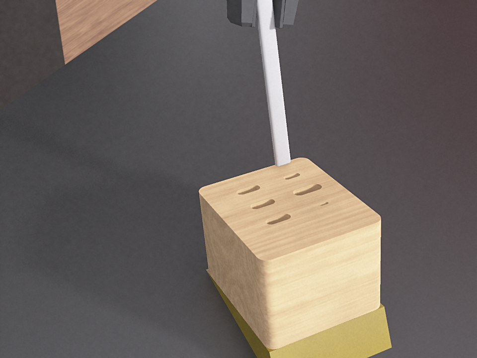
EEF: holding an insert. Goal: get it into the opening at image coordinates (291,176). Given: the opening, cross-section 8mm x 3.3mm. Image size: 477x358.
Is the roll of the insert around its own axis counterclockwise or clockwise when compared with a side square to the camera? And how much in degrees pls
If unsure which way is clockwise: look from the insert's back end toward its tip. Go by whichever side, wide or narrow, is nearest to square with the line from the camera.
Unclear from this view: probably between 2° counterclockwise and 31° counterclockwise. I'd look again from closer, or from another side.
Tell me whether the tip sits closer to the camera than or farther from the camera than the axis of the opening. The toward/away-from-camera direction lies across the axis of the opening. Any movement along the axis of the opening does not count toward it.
farther
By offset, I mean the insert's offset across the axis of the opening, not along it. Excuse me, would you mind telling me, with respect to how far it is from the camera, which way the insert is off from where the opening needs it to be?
Too far from the camera
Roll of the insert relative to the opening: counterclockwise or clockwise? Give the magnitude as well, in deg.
Can't tell exactly from this view: probably between 9° clockwise and 19° counterclockwise. A closer look or another angle would help.
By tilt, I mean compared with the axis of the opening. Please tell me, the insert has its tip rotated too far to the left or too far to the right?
Too far to the right.
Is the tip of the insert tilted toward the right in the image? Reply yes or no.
yes
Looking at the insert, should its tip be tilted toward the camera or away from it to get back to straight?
away
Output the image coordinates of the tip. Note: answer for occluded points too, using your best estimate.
[283, 164]
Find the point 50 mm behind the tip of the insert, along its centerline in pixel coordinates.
[270, 60]
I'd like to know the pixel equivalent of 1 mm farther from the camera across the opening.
1.1
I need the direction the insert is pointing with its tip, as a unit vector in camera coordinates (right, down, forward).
[0.13, 0.89, 0.43]
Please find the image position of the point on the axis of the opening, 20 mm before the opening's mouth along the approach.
[289, 136]
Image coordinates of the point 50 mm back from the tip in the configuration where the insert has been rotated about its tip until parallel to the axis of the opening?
[276, 61]
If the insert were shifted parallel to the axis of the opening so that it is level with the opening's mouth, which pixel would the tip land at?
[283, 167]
